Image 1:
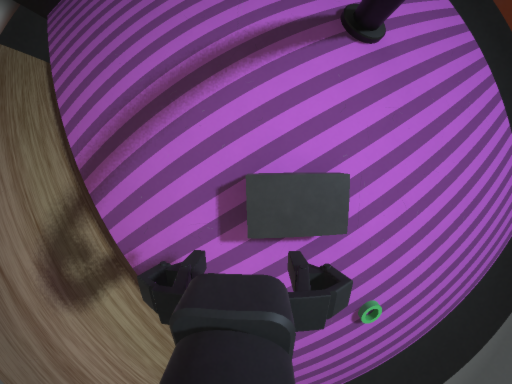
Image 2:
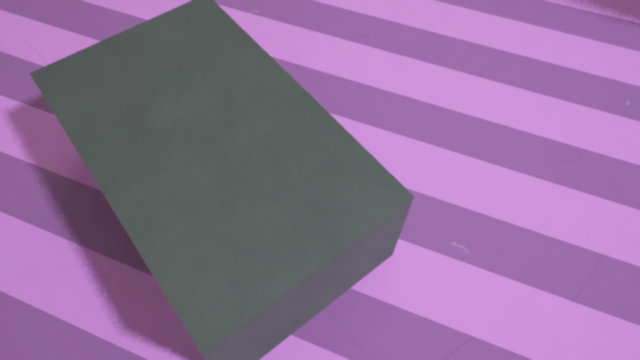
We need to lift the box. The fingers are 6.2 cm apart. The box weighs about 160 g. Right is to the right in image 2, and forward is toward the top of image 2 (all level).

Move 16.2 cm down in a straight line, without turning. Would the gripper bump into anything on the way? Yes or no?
Yes
